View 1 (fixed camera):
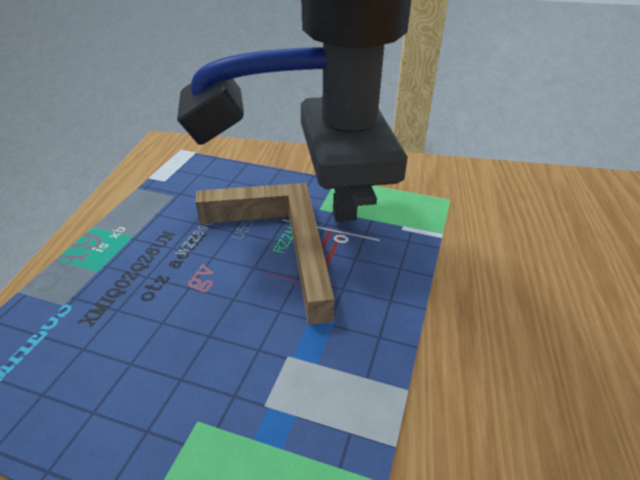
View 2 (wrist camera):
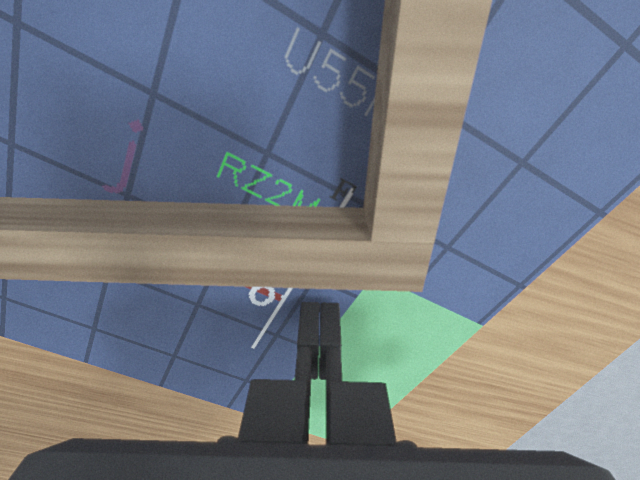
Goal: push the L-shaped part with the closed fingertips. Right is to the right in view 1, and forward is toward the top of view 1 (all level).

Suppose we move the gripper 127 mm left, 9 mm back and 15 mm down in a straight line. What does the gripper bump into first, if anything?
The L-shaped part
